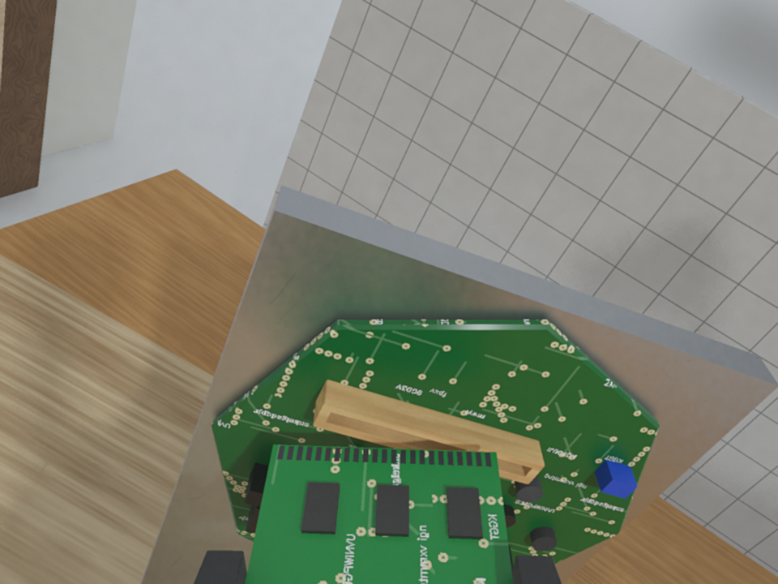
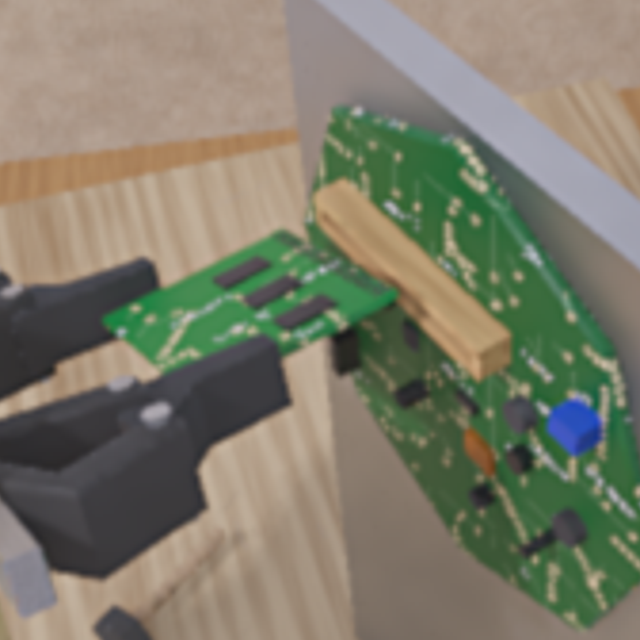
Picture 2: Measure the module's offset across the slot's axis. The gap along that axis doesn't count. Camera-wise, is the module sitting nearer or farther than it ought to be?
farther
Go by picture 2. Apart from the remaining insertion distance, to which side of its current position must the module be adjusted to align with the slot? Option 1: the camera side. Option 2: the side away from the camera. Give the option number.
1
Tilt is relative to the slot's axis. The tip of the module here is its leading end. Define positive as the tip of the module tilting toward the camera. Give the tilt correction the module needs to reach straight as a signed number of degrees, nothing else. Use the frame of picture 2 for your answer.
-2
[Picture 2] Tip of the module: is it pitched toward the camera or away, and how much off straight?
Toward, 2°
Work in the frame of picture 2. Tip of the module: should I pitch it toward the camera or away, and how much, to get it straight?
Away, 2°
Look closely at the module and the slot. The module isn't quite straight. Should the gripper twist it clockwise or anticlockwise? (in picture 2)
clockwise
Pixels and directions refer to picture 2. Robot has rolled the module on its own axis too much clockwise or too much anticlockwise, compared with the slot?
anticlockwise
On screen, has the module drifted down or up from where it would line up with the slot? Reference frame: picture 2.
Up
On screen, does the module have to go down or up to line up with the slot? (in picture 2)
Down
